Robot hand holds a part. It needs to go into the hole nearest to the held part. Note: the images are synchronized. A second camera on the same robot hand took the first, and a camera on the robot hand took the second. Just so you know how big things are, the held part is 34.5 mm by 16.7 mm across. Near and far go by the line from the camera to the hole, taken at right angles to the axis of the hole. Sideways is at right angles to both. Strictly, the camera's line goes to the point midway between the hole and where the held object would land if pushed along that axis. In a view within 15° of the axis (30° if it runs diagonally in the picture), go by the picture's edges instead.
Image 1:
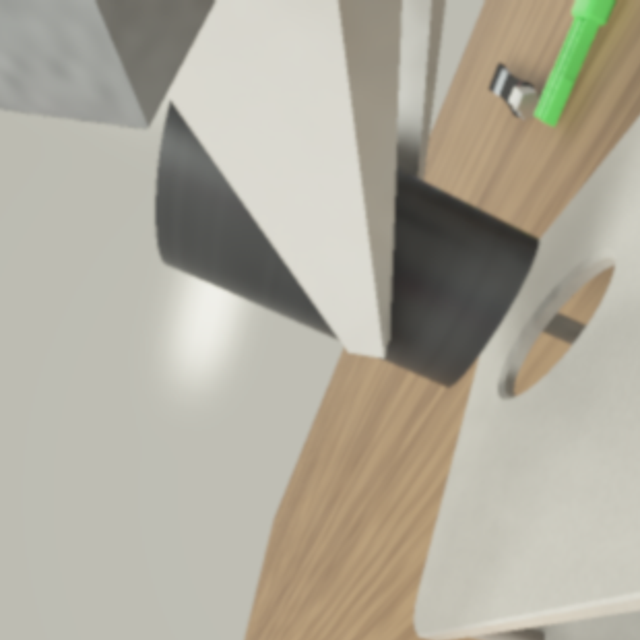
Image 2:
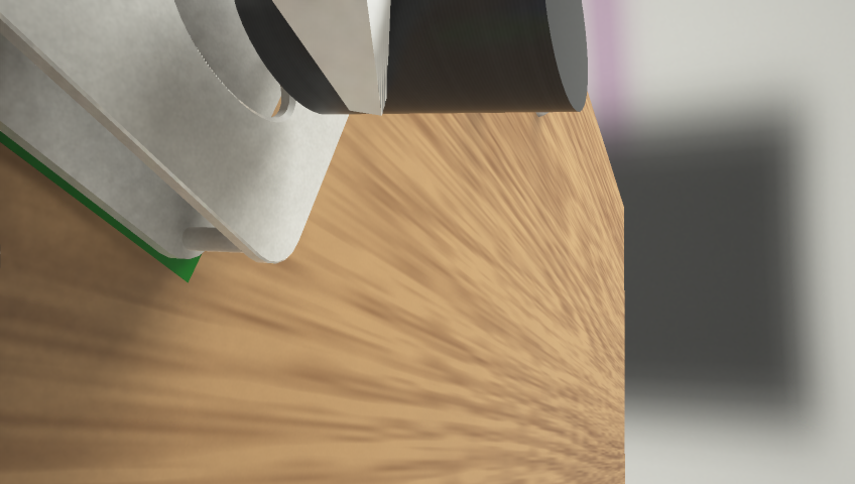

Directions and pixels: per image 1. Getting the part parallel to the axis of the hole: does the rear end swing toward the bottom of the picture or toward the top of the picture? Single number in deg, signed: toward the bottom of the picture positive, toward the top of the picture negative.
+1.2
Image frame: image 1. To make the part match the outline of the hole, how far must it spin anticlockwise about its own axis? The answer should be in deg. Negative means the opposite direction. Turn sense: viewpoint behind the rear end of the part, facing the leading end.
-5.2
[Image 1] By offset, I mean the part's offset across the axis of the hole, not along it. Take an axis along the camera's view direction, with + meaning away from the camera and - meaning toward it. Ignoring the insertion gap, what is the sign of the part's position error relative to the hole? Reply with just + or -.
+
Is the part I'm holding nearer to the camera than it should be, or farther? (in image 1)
It's farther than it should be.
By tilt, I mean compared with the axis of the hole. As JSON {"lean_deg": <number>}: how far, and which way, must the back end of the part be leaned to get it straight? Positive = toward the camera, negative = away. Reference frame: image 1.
{"lean_deg": 2.5}
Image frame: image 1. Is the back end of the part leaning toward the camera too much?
No
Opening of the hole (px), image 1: (548, 331)
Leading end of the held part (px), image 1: (486, 320)
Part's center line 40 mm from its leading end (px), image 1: (236, 203)
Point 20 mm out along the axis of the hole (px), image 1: (430, 278)
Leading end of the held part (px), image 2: (292, 42)
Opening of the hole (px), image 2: (240, 41)
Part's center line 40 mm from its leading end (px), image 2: (513, 27)
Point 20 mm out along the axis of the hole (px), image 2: (336, 28)
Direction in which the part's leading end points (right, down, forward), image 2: [-0.90, -0.08, 0.42]
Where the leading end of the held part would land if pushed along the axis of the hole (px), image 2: (250, 47)
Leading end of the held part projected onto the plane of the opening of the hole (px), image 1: (539, 343)
